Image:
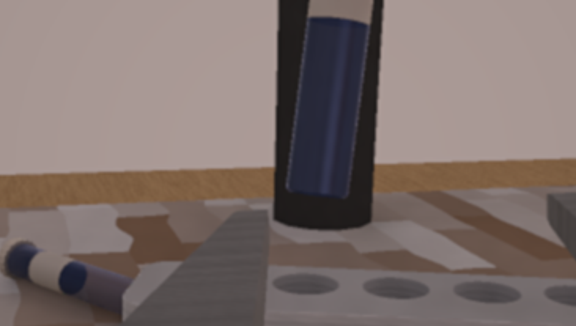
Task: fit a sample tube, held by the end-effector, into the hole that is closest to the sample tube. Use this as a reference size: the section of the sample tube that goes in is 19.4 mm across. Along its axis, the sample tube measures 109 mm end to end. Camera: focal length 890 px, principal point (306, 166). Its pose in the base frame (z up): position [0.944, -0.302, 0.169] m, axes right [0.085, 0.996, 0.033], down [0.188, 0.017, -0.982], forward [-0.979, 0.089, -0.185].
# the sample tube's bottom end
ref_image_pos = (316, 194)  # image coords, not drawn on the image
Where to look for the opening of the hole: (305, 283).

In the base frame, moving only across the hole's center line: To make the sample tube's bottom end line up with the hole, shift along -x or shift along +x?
-x
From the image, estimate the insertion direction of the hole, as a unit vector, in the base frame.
[0.00, 0.00, -1.00]
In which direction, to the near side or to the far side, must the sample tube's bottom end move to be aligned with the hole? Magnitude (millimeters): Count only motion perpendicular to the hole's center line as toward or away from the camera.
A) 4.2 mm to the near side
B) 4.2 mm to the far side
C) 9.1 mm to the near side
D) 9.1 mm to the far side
B
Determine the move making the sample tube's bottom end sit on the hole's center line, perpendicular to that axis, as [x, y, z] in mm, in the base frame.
[-4.4, -2.0, 0.0]
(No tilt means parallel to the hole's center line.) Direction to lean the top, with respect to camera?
Toward the camera.
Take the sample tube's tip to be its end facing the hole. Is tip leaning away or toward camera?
toward
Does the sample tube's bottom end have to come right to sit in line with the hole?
No
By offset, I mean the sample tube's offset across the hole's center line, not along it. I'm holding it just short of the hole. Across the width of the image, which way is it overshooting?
To the right.
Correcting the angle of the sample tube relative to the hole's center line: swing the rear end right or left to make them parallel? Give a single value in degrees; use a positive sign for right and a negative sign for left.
-5
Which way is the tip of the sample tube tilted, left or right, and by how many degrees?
Left, 5 degrees
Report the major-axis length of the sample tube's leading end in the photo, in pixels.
55 px
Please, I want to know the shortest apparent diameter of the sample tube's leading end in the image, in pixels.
3 px
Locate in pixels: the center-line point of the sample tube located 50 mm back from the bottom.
(336, 35)
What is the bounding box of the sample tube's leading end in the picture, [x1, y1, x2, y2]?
[289, 190, 344, 198]
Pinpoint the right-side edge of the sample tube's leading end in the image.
(344, 198)
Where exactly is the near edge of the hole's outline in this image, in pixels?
(305, 294)
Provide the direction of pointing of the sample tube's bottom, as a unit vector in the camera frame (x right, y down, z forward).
[-0.13, 0.99, 0.02]
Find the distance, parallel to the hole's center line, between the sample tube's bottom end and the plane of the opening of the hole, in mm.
30.5 mm
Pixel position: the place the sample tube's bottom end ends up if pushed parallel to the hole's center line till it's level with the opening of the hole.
(313, 288)
